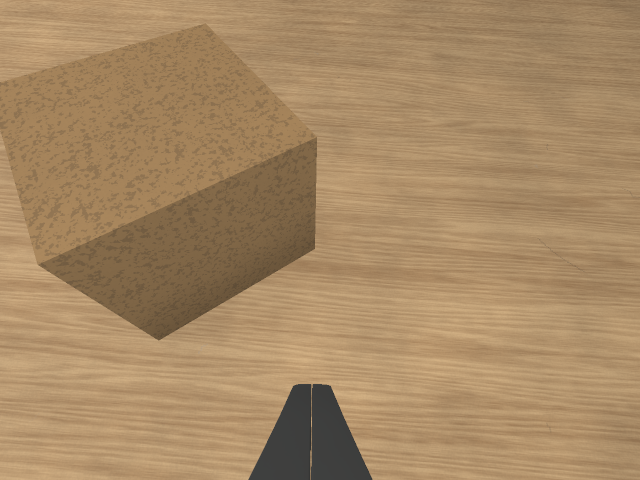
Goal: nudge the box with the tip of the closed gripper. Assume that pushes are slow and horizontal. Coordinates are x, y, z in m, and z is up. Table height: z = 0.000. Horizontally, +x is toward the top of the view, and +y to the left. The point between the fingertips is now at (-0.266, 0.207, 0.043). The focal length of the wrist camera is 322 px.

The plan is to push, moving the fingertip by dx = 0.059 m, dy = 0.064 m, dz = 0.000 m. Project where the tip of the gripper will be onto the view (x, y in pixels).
(167, 242)

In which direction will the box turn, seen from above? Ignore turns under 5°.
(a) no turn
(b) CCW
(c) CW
c
